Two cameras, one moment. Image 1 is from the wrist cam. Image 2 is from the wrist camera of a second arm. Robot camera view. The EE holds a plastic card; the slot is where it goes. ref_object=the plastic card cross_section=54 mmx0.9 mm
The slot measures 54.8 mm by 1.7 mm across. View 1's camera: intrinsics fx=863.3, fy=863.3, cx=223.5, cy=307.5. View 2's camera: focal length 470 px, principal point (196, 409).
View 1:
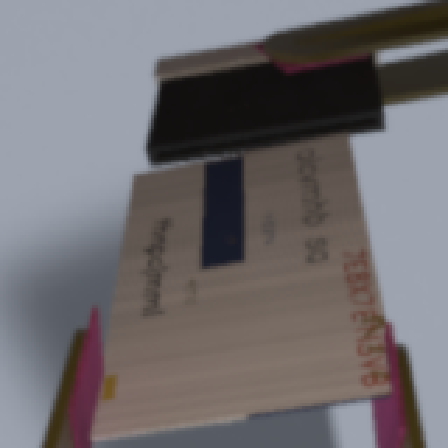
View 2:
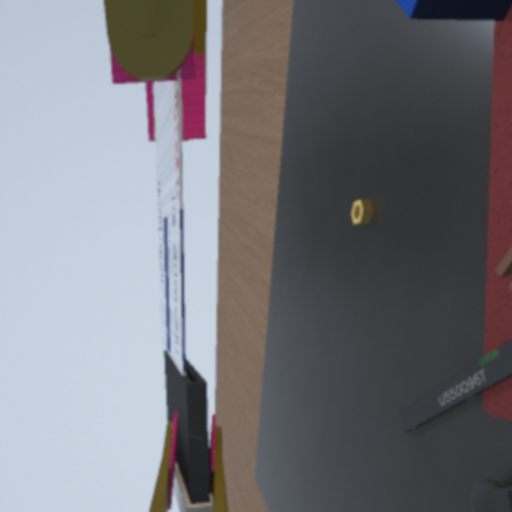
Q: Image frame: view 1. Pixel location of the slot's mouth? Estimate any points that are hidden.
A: (263, 139)

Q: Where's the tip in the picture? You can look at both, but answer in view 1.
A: (239, 155)

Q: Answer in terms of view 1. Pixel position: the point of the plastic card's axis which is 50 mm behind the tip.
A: (240, 284)

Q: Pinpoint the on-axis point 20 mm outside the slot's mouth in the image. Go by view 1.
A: (262, 186)

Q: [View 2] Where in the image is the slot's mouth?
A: (181, 363)

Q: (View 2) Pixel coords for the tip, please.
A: (171, 356)

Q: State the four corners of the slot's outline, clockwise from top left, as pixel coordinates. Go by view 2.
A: (169, 350), (174, 350), (198, 380), (192, 381)

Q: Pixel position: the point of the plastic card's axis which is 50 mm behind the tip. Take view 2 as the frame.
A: (167, 193)

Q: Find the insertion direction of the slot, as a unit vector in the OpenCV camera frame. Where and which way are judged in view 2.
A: [0.03, 0.96, 0.28]

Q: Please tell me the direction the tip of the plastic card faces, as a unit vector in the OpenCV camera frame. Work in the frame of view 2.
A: [0.01, 0.95, 0.32]

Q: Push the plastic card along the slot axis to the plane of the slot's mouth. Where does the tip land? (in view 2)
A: (171, 360)

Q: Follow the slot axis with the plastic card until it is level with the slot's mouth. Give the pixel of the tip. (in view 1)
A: (239, 152)

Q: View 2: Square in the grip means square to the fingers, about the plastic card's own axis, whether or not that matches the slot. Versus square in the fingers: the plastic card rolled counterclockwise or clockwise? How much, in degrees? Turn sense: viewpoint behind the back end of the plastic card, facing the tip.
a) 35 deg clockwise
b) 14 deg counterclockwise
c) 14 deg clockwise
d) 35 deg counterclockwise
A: b

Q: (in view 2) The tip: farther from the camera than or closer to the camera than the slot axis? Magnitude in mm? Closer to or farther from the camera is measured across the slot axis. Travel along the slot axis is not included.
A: farther, 6.1 mm

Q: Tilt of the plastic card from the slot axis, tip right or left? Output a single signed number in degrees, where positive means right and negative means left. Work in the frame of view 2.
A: -1

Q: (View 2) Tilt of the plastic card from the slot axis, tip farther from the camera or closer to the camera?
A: farther
